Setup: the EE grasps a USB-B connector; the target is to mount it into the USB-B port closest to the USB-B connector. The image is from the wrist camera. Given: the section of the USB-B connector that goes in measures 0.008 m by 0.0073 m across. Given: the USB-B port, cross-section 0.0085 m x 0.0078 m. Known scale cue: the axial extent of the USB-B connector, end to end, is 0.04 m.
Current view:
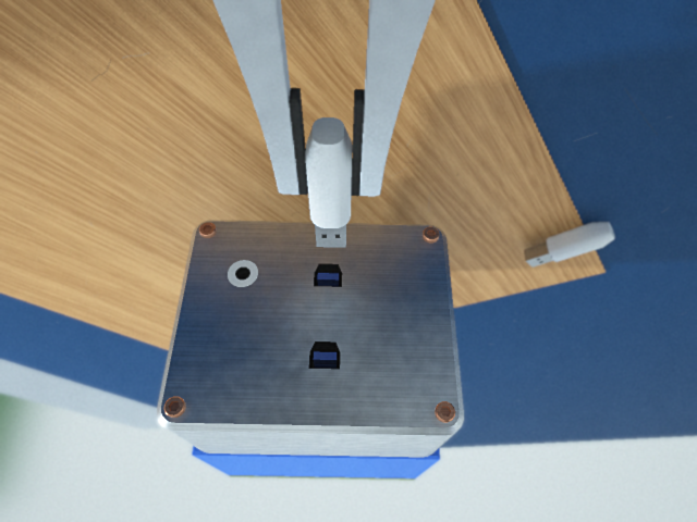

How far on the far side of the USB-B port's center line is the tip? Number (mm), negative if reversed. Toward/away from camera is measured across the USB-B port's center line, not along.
3
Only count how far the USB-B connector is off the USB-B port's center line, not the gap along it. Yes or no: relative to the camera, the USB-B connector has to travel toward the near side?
Yes
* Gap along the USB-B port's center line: 16 mm
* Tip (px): x=331, y=236
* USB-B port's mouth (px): x=328, y=275
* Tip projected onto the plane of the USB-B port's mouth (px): x=332, y=265
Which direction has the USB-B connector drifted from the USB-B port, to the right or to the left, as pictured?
It has drifted to the right.
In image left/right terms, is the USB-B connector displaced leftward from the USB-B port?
No
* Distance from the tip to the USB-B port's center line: 4 mm
